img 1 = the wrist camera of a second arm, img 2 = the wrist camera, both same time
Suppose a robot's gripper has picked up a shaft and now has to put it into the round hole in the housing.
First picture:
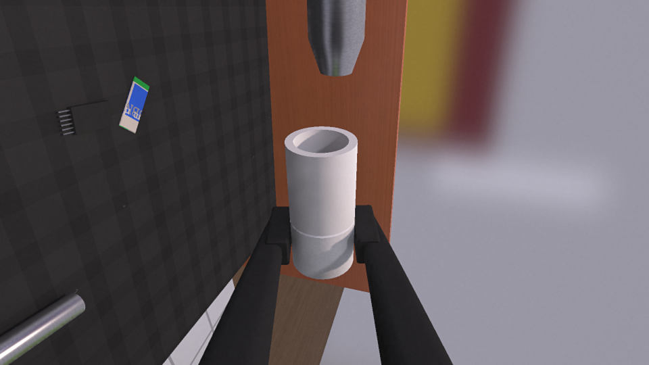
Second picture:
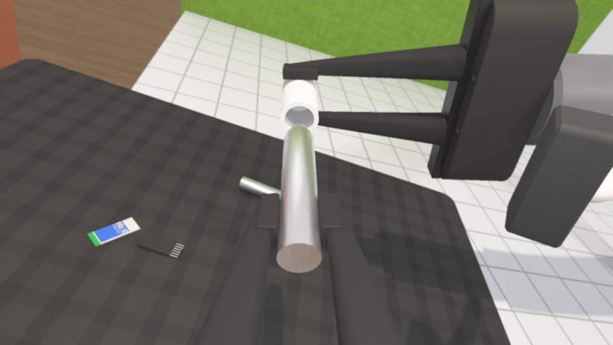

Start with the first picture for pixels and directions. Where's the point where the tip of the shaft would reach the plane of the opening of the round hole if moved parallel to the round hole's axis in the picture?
[335, 140]
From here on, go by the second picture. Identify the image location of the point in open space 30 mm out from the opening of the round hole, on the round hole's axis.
[299, 149]
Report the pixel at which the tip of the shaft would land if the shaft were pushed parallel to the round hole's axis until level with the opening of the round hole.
[298, 112]
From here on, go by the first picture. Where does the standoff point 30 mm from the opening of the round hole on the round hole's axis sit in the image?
[319, 31]
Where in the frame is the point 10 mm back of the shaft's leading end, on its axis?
[336, 32]
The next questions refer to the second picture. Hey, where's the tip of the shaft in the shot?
[298, 131]
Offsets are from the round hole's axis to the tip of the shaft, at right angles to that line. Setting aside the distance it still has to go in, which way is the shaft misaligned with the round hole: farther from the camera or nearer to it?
Nearer
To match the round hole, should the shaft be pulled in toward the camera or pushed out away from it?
Pushed out
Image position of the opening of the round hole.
[299, 119]
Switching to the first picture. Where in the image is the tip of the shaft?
[336, 71]
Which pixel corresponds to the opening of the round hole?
[321, 140]
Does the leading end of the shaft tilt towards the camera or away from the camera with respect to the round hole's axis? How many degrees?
0°
